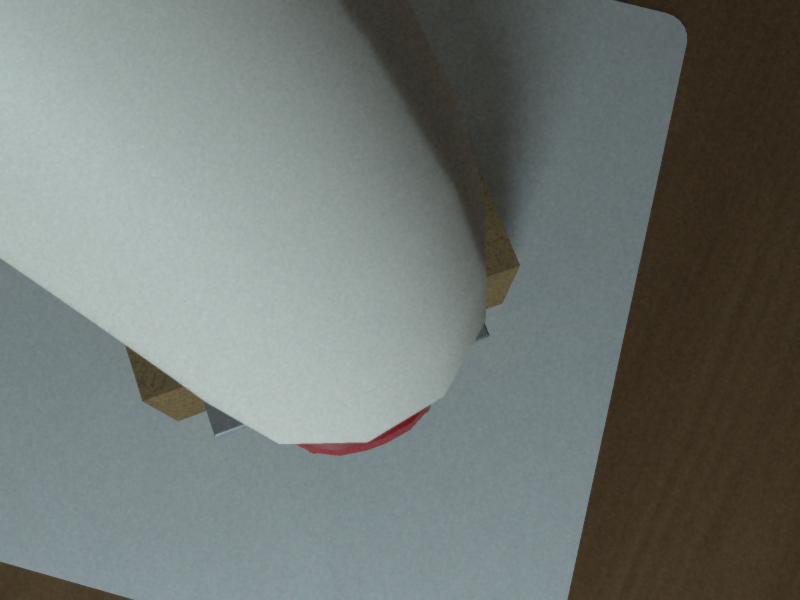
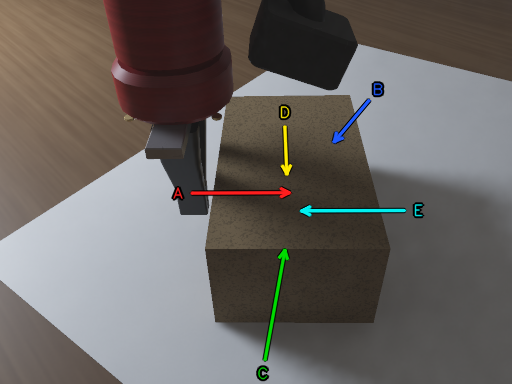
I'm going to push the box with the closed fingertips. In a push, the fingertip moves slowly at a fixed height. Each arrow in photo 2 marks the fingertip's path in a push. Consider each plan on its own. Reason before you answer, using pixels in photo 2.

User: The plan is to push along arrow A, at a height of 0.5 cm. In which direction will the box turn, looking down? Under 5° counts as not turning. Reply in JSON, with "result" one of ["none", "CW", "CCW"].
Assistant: Center of mass: (290, 194)
Path: (192, 193) to (289, 192)
Looking along the push, its line passes 2.9 cm left of the center of mass.
Pushing on the left turns it clockwise.
Answer: {"result": "CW"}

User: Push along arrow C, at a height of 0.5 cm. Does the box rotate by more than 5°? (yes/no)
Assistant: Center of mass: (290, 194)
Path: (265, 359) to (284, 250)
The line of the push goes through the center of mass.
That leaves almost no lever to turn it.
Answer: no
